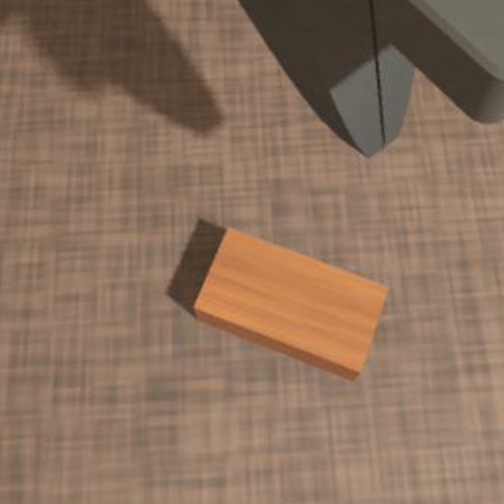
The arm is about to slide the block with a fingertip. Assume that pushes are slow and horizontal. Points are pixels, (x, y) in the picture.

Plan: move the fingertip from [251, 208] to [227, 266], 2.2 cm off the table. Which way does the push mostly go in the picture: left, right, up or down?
down

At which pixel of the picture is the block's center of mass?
[290, 304]

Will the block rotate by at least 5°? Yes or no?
Yes
